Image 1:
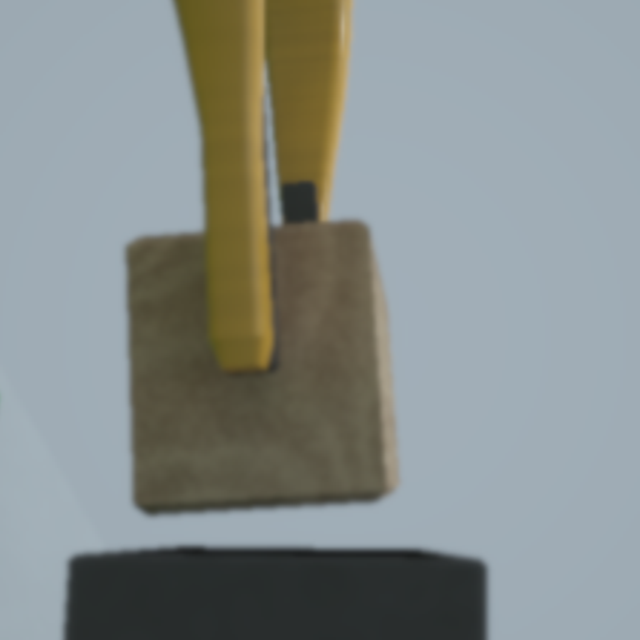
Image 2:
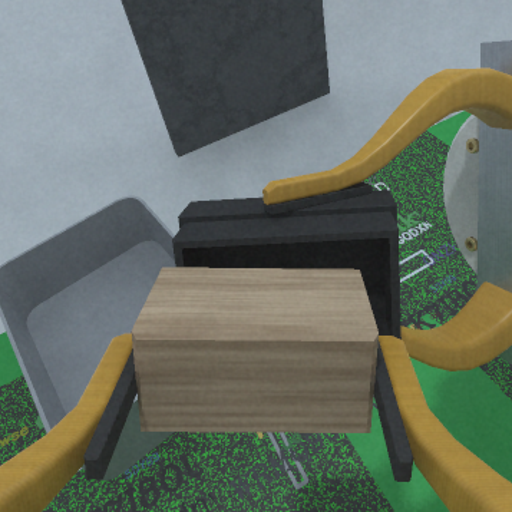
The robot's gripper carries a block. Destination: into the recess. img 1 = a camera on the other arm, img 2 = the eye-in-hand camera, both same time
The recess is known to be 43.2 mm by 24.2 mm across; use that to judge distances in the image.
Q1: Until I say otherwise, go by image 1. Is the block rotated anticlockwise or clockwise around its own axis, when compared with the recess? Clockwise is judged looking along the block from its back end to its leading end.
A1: Clockwise
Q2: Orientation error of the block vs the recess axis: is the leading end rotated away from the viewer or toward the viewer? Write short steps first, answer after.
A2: Leading end at [292, 502]
20 mm back along its center line: [281, 298]
If it were straight, that would be at [297, 300]
The difference has a component of 2.3 px toward the viewer
At about 2.31 px/mm, that's 2.3 / 2.31 = 1.0 mm
Its back end leans asin(1.0 / 20) = 3° that way, so its leading end points away from the viewer
So: Away
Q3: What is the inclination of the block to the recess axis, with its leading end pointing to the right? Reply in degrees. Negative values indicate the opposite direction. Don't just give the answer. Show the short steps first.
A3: Leading end at [292, 502]
20 mm back along its center line: [281, 298]
If it were straight, that would be at [297, 300]
The difference has a component of 15.4 px to the left
At about 10.04 px/mm, that's 15.4 / 10.04 = 1.5 mm
Its back end leans asin(1.5 / 20) = 4° that way, so its leading end points to the right
So: 4
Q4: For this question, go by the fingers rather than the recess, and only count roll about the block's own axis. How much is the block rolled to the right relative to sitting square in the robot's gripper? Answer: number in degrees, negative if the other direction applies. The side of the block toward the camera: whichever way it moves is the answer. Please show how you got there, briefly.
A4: Across its leading end, its midline runs from [200, 508] to [385, 497]
Square in the fingers, that would run from [200, 508] to [385, 497]
So it's rolled about 0°
So: 0
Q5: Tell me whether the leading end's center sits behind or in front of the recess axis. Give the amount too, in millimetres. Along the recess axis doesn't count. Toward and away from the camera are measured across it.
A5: 5.4 mm behind
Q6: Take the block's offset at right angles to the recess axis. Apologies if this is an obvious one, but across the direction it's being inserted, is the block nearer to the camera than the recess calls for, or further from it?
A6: further
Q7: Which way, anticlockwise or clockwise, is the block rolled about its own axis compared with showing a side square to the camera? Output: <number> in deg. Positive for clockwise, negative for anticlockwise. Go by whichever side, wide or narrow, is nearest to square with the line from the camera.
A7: 8
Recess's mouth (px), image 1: [292, 550]
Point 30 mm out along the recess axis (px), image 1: [300, 231]
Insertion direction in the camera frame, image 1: [-0.01, 0.98, -0.20]
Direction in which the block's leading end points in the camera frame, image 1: [0.06, 0.99, -0.14]
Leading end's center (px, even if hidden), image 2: [261, 309]
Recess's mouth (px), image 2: [288, 296]
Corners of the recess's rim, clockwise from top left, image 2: [181, 248], [389, 237], [392, 343], [195, 350]
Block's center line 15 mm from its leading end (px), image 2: [257, 357]
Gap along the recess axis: 4.4 mm
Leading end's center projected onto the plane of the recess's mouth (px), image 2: [263, 299]
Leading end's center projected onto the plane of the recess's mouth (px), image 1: [291, 549]
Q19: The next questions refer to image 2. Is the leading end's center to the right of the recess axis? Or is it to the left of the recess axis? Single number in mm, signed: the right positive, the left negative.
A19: -5.2
